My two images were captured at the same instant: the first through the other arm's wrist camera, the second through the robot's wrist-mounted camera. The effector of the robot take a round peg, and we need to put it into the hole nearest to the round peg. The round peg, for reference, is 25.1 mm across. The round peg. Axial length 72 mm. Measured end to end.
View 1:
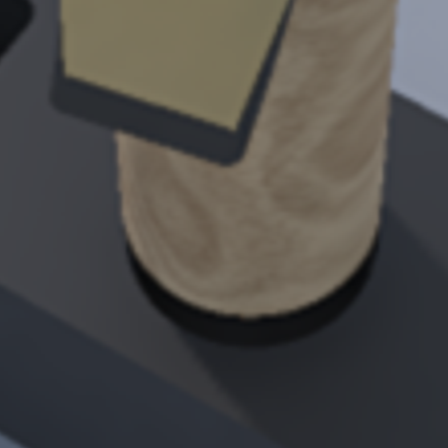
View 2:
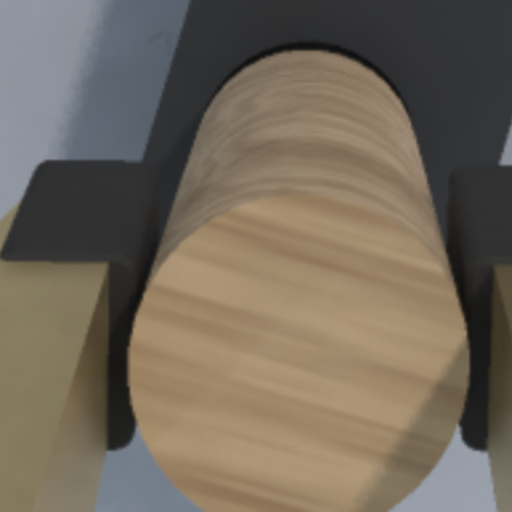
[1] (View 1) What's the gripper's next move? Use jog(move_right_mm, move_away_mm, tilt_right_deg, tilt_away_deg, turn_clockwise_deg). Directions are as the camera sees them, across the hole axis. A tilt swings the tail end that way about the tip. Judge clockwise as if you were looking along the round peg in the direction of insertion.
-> jog(0.1, 0.0, 0, 0, 0)
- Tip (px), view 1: (251, 198)
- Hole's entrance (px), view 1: (252, 231)
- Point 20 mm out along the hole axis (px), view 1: (253, 125)
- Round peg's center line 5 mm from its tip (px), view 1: (251, 171)
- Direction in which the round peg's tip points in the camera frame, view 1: [-0.02, 0.62, 0.78]
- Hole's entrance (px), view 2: (306, 151)
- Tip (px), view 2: (305, 162)
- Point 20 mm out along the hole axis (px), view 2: (305, 190)
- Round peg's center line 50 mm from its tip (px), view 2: (302, 283)
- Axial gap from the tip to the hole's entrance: 6.7 mm
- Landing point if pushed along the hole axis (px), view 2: (306, 151)
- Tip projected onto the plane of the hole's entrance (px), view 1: (251, 231)

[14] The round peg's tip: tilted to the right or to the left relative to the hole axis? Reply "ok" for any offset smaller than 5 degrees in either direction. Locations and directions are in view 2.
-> ok
